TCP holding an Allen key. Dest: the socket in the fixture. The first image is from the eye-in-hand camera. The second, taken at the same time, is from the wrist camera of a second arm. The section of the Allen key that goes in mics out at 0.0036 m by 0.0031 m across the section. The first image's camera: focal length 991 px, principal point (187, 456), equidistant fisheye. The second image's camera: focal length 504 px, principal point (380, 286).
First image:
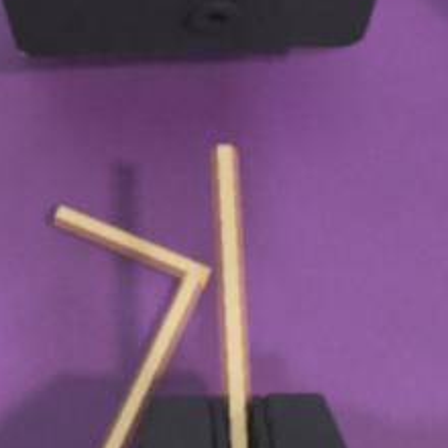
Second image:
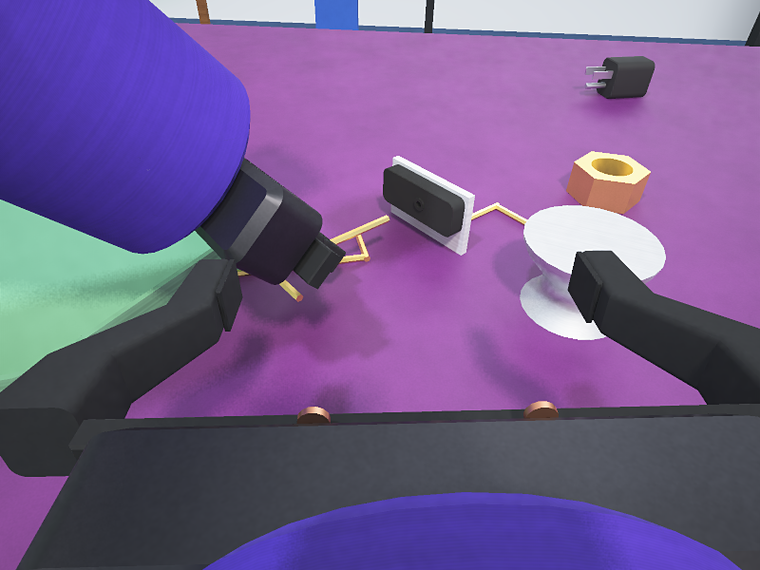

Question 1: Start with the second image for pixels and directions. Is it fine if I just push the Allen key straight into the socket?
Yes. It's lined up and straight, so push it straight in.
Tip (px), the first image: (223, 149)
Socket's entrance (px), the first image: (215, 19)
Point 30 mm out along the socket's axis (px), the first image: (227, 208)
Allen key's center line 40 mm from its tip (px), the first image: (238, 441)
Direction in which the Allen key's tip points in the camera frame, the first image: [-0.04, -0.99, 0.14]
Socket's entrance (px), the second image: (418, 204)
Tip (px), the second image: (387, 218)
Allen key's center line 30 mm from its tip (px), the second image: (339, 239)
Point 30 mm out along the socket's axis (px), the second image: (374, 224)
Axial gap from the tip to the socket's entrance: 21.2 mm
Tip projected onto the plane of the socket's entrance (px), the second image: (418, 204)
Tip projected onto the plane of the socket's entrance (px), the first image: (216, 19)
